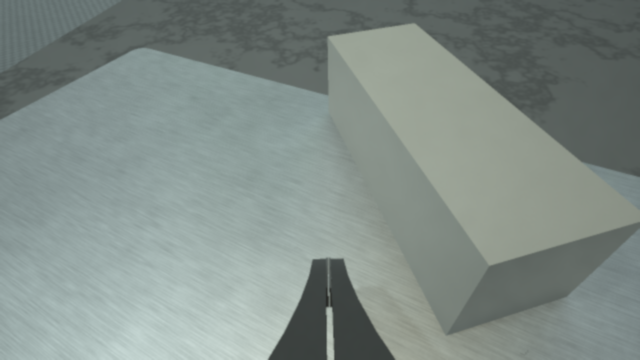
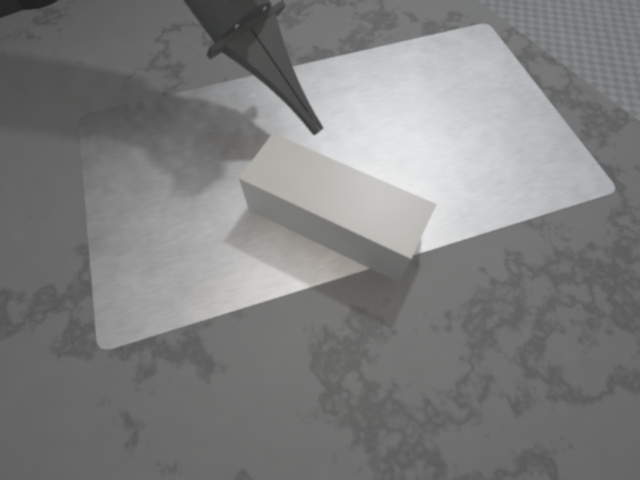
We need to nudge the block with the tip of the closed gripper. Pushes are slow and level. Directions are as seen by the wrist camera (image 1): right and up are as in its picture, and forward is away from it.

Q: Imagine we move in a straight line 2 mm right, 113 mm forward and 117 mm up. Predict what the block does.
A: It slides along with almost no turn.

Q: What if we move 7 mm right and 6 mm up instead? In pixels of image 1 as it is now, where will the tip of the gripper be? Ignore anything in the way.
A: (346, 249)

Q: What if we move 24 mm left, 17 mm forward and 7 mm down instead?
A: (271, 272)
